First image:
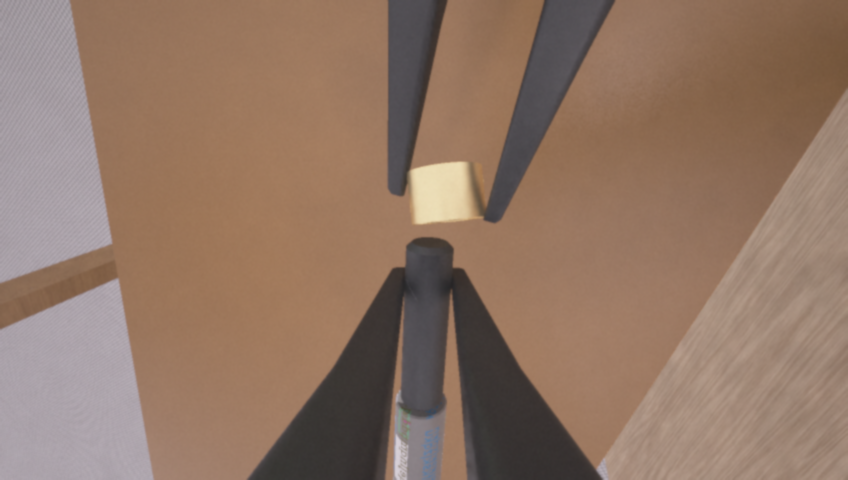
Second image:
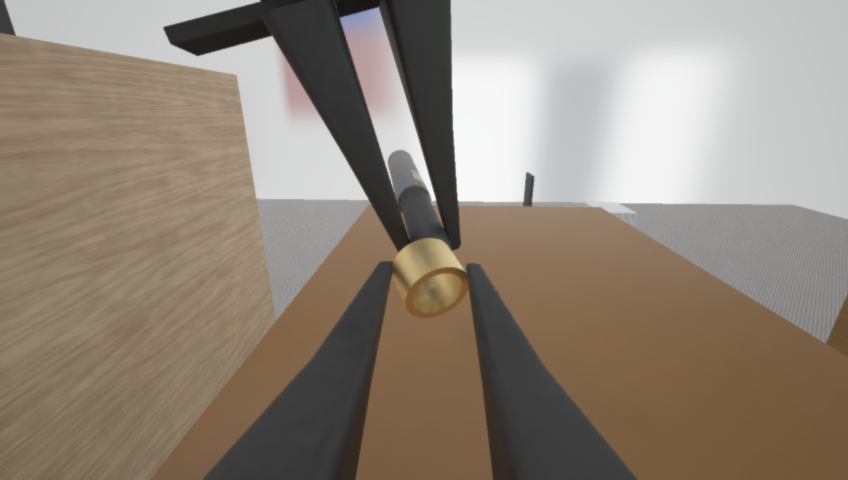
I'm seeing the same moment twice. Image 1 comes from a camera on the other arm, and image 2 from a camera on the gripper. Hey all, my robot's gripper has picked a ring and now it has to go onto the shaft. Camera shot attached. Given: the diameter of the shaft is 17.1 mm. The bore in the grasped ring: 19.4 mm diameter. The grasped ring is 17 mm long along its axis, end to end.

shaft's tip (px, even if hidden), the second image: [433, 254]
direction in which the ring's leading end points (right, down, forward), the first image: [0.11, 0.99, 0.02]
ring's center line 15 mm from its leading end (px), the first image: [444, 177]
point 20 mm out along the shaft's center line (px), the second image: [442, 279]
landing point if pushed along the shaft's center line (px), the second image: [418, 253]
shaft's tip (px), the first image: [430, 242]
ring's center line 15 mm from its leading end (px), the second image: [435, 289]
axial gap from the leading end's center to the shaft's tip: 8.5 mm
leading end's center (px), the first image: [449, 221]
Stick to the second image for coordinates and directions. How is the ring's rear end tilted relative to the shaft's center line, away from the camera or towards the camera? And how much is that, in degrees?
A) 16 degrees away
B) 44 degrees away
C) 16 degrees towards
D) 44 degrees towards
A
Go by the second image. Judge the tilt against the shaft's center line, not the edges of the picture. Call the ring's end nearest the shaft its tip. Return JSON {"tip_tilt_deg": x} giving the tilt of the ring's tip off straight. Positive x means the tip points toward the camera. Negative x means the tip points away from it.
{"tip_tilt_deg": 16}
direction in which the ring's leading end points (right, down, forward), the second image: [-0.36, -0.58, 0.73]
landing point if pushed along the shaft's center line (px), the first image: [447, 245]
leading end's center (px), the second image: [421, 263]
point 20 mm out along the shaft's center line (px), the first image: [433, 185]
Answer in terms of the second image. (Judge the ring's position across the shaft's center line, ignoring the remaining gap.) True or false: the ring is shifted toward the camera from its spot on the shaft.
True
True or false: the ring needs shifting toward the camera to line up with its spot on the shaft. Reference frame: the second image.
False
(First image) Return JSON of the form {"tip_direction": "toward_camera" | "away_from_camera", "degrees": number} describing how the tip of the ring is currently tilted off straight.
{"tip_direction": "toward_camera", "degrees": 15}
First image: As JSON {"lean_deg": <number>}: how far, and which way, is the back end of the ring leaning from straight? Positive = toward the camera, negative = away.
{"lean_deg": -15}
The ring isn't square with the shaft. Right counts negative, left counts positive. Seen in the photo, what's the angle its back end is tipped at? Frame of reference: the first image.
10°
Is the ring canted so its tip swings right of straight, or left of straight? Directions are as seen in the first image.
Right
